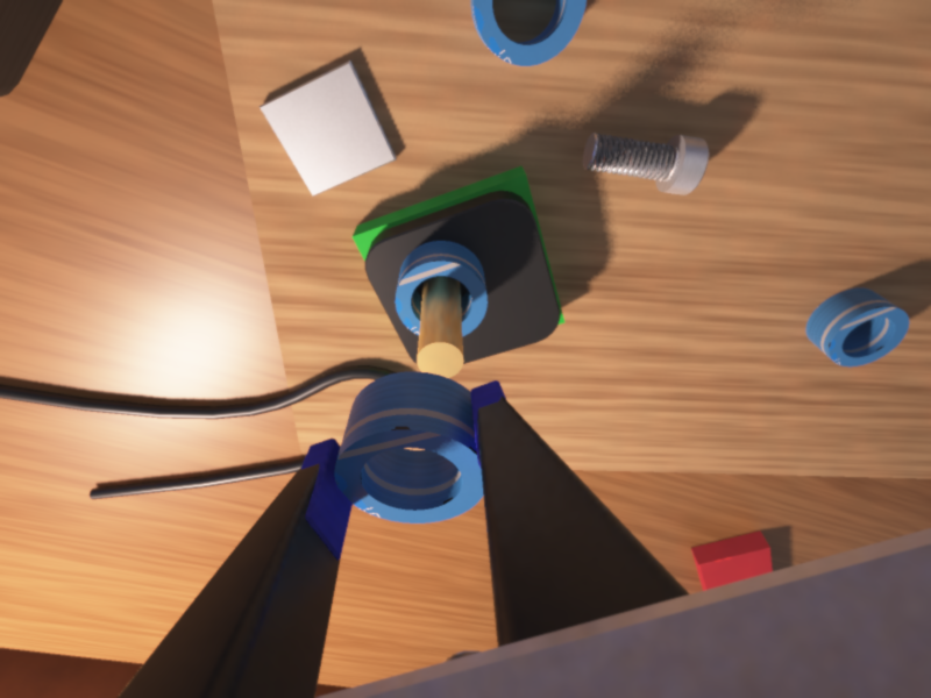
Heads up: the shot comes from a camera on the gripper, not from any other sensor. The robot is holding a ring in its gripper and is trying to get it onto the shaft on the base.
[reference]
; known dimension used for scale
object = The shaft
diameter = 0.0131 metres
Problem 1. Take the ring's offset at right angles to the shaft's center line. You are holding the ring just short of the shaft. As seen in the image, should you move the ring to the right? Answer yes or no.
Yes

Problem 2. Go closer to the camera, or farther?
Farther.

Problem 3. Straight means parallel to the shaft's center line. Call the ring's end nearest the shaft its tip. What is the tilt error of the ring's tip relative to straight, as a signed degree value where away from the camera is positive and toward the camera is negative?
-2°

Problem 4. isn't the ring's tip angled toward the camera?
yes

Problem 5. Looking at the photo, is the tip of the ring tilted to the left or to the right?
To the right.

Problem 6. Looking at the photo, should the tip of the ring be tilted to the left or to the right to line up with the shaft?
To the left.

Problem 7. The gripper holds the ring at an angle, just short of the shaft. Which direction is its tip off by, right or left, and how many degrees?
Right, 2 degrees
